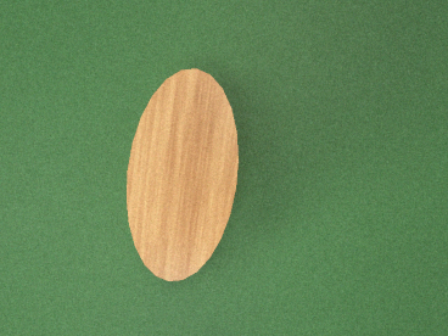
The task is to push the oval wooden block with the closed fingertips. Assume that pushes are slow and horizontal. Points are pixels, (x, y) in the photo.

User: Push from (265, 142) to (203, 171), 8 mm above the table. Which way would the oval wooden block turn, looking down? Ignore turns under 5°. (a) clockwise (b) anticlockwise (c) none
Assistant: c
